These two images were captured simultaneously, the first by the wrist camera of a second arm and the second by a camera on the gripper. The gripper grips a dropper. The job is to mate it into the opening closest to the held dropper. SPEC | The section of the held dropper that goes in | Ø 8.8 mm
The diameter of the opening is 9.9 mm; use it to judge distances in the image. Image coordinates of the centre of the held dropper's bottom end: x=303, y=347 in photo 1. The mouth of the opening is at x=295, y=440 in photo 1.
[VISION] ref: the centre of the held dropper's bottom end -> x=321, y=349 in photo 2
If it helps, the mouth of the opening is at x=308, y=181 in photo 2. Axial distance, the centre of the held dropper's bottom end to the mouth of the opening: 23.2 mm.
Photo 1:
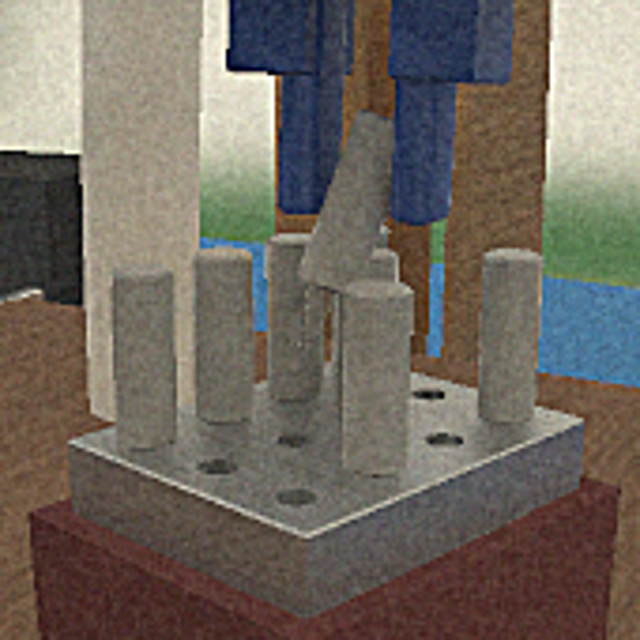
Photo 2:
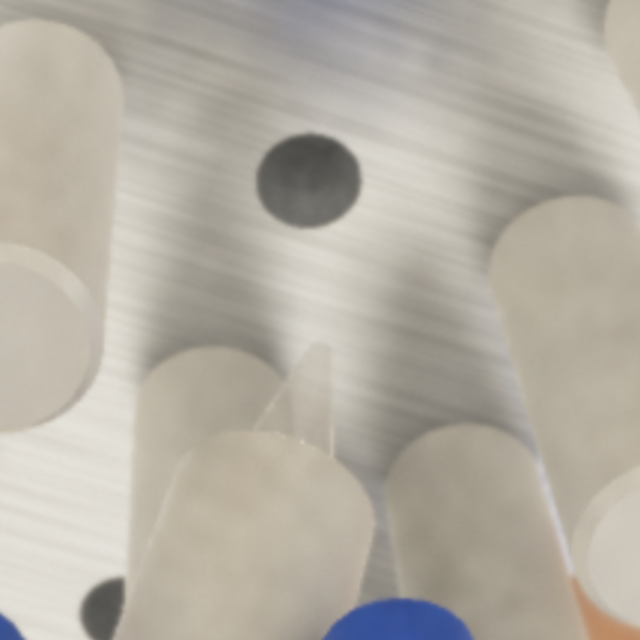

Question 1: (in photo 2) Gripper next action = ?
Swing the dropper's back end 17° right and 12° toward the camera, pivoting on its tip. Move the dropper 1 mm right and 4 mm toward the camera. Then push it straight in.
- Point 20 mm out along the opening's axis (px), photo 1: x=295, y=363
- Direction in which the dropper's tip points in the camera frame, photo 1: [-0.35, 0.91, 0.22]
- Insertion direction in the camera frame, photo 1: [-0.01, 0.94, 0.34]
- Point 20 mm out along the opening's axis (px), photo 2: x=323, y=287
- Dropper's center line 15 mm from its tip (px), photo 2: x=279, y=484
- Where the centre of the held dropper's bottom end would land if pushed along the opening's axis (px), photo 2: x=305, y=219
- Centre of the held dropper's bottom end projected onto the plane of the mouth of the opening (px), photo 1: x=303, y=435
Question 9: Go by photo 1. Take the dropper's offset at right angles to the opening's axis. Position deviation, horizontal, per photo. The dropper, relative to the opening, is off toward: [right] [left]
Right
